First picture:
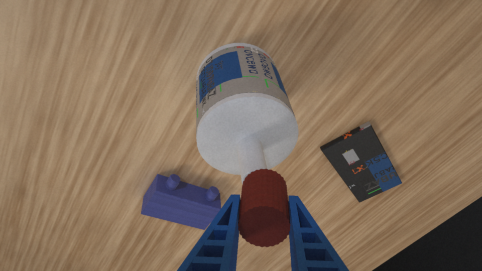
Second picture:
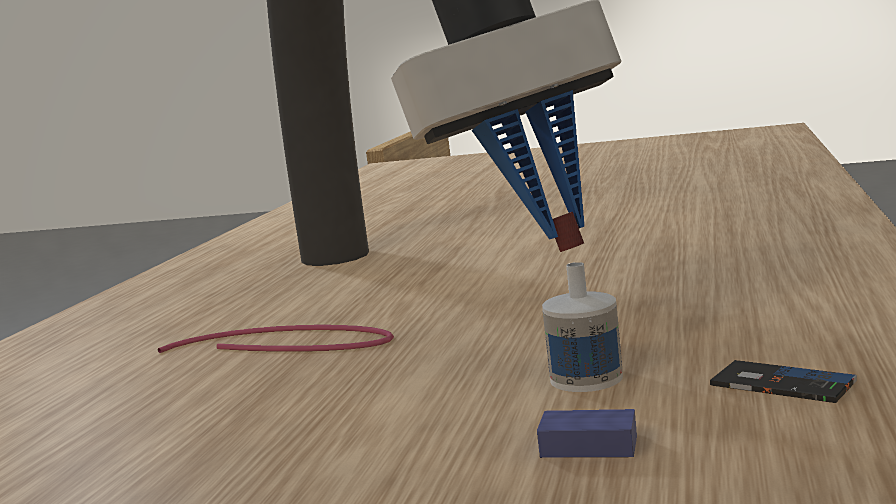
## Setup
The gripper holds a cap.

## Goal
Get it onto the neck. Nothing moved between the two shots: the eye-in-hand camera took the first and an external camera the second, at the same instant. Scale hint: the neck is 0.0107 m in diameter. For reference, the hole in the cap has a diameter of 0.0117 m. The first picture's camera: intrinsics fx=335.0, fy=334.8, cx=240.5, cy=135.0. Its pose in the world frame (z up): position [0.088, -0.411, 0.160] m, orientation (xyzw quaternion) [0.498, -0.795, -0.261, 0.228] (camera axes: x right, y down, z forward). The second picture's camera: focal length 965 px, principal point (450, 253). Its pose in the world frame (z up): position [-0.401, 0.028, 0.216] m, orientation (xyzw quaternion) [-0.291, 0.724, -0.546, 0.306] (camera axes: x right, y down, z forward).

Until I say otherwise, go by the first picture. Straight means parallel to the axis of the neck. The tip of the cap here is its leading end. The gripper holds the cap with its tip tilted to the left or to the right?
The tip is tilted to the right.

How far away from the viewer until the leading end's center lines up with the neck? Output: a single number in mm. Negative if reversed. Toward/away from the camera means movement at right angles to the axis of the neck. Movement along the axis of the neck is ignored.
5.7

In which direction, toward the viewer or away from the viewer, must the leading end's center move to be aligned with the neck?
Away

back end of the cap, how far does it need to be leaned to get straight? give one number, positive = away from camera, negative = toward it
+16°

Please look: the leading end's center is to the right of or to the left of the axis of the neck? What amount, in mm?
Right, 2.7 mm

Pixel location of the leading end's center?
(264, 187)

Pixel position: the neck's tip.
(255, 180)

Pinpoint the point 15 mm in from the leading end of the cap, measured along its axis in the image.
(264, 215)

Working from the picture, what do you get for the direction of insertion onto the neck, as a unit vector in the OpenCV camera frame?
[-0.10, -0.64, 0.76]

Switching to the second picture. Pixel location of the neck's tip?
(575, 264)

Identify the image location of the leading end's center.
(572, 247)

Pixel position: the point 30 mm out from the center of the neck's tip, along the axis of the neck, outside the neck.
(570, 216)

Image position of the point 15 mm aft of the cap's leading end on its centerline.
(563, 224)

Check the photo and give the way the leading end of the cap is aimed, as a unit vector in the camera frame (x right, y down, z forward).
[0.35, 0.94, 0.01]

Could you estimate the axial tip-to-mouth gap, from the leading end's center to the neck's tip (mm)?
9.2 mm

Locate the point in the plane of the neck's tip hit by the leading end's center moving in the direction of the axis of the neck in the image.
(573, 262)

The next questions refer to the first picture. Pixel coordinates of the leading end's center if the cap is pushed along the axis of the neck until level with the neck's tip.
(260, 169)

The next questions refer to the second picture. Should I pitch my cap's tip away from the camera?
Yes.

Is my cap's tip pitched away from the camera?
No.

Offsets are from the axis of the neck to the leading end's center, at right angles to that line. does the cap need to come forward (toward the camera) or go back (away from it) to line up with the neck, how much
forward, 6.2 mm
